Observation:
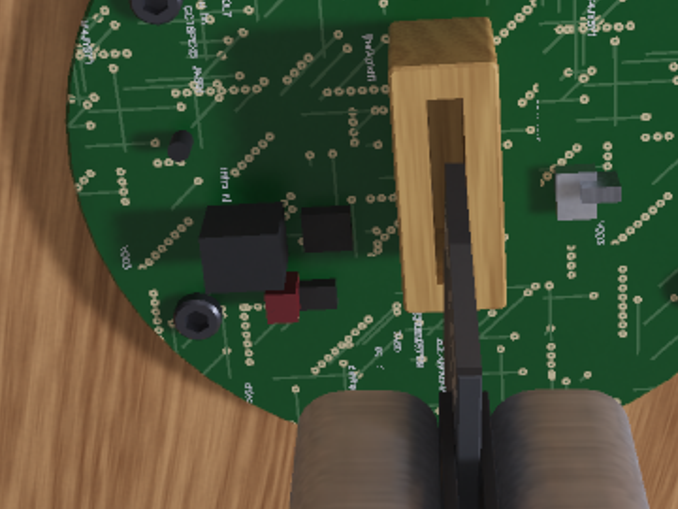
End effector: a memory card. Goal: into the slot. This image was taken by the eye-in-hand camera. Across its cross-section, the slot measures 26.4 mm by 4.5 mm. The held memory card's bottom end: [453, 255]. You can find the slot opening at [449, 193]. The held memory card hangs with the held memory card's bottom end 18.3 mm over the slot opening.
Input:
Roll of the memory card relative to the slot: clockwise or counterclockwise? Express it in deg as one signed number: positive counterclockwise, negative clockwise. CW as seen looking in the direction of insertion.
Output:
-3
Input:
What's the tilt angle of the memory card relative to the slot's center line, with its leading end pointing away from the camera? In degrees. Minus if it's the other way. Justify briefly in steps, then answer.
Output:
Leading end at [453, 255]
30 mm back along its center line: [466, 468]
If it were straight, that would be at [466, 455]
The difference has a component of 13.9 px away from the camera
At about 9.15 px/mm, that's 13.9 / 9.15 = 1.5 mm
Its back end leans asin(1.5 / 30) = 3° that way, so its leading end points toward the camera
Answer: -3
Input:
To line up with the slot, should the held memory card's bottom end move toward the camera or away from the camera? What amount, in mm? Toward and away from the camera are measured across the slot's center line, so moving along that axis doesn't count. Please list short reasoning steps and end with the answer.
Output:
Leading end at [453, 255], slot at [449, 193]
Gap along the axis ≈ 18.3 mm
Pushed straight in, it lands at [447, 168]
Its miss has a component of 24.9 px toward the camera
Scale that way ≈ 7.06 px/mm
Offset = 24.9 / 7.06 = 3.5 mm
Answer: away, 3.5 mm
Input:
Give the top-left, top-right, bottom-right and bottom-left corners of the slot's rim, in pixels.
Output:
[426, 100], [462, 98], [471, 282], [436, 284]
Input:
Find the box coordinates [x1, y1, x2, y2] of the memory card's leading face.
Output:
[442, 162, 464, 342]
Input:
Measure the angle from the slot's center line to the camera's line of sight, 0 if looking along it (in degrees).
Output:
32 degrees
